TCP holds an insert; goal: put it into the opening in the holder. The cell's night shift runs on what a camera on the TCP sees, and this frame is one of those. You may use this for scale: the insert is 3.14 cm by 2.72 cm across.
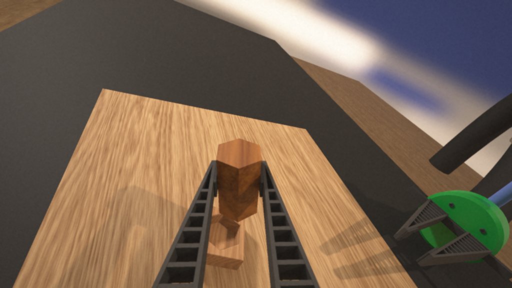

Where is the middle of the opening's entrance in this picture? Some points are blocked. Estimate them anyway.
(222, 230)

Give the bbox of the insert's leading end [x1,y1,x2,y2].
[219, 190, 256, 221]

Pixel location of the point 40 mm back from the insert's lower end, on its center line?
(238, 163)

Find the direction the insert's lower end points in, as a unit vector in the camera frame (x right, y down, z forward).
[-0.05, 0.82, 0.57]

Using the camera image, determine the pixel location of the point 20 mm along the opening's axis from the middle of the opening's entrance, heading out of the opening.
(230, 216)

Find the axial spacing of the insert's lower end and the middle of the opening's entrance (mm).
37.7 mm

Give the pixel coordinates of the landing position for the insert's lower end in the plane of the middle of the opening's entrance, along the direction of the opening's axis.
(223, 232)

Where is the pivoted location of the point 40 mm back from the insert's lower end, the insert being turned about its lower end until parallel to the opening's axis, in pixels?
(258, 167)

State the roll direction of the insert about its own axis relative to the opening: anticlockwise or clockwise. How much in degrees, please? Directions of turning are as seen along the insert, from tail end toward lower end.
anticlockwise, 2°

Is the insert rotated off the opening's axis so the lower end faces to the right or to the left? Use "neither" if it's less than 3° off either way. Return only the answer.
right

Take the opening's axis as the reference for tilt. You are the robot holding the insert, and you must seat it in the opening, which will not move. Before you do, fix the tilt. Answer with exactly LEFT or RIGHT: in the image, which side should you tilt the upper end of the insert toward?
RIGHT

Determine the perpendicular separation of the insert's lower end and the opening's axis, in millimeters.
1.6 mm
